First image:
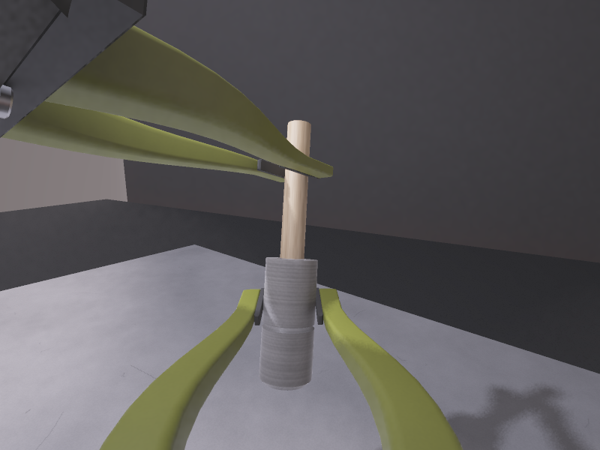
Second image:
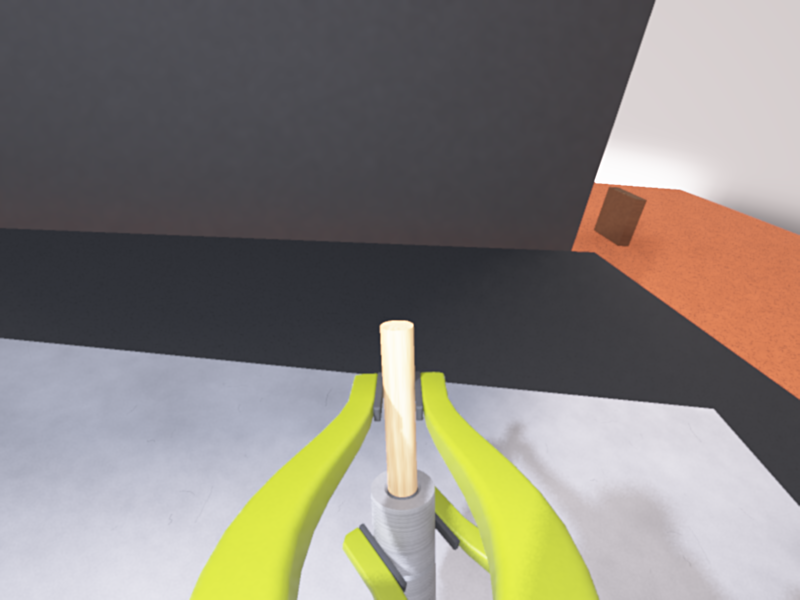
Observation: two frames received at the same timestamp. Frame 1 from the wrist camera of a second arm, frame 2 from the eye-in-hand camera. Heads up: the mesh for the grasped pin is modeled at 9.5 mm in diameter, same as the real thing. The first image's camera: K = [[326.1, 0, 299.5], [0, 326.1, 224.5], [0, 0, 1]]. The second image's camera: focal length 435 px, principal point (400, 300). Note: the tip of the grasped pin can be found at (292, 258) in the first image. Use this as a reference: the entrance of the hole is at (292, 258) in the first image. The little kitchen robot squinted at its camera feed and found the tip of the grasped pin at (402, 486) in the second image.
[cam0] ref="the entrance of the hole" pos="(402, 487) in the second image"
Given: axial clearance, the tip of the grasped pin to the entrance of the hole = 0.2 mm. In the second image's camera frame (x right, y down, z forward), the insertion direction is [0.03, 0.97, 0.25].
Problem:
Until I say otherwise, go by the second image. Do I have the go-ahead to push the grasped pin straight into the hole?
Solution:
Yes. It's lined up and straight, so slide it straight in.
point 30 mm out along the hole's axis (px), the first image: (296, 184)
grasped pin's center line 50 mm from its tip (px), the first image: (298, 135)
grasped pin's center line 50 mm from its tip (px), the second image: (397, 340)
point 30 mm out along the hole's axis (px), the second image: (399, 402)
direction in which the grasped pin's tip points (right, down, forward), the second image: [0.03, 0.97, 0.25]
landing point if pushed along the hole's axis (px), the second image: (402, 487)
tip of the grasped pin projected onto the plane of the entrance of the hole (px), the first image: (292, 258)
